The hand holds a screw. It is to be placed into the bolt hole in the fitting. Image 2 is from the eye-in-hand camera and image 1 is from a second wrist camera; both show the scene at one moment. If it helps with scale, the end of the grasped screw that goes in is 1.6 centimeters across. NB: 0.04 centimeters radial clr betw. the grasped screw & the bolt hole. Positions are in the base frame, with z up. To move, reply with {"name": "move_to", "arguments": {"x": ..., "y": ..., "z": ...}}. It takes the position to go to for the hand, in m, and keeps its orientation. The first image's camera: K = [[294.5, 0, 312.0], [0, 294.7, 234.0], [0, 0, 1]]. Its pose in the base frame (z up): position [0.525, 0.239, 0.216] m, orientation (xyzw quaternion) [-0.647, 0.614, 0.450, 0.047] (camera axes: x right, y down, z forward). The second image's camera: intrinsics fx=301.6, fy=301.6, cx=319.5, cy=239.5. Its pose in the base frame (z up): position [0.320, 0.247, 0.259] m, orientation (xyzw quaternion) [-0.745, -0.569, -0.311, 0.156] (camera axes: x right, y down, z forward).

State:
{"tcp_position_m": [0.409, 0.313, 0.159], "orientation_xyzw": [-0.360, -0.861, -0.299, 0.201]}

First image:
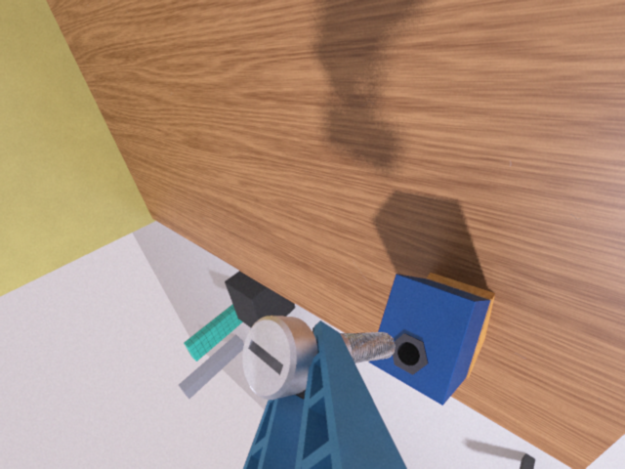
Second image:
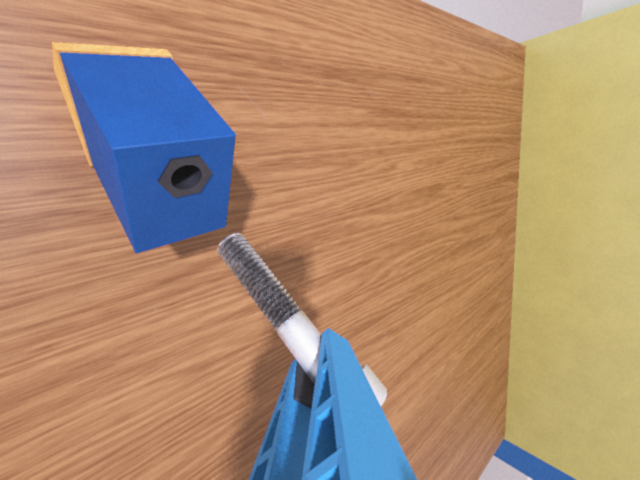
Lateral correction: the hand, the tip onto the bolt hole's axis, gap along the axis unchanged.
{"name": "move_to", "arguments": {"x": 0.401, "y": 0.308, "z": 0.166}}
